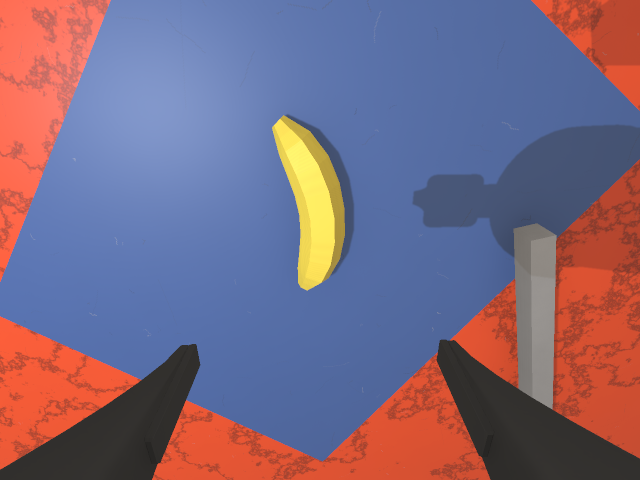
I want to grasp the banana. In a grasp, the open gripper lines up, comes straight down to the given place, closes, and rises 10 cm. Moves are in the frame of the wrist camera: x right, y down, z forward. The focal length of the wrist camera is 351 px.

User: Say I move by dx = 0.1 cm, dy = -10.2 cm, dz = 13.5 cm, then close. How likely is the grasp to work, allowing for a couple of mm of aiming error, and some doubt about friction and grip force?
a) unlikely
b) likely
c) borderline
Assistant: c

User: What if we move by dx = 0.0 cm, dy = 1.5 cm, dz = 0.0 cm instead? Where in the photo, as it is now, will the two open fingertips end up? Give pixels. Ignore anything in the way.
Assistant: (199, 404) and (437, 399)

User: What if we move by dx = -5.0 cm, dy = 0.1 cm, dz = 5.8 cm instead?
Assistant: (133, 315) and (287, 313)

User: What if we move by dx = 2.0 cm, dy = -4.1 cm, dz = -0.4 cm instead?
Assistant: (262, 215) and (510, 212)

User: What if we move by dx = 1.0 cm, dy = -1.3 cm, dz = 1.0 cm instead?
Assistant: (240, 304) and (457, 300)

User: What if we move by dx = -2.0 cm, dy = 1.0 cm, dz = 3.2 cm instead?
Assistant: (174, 353) and (357, 349)

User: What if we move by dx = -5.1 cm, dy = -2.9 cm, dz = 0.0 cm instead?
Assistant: (25, 256) and (265, 253)

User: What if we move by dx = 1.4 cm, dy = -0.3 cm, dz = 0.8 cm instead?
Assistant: (251, 334) and (471, 330)

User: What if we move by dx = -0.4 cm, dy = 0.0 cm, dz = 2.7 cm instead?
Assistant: (213, 330) and (403, 327)
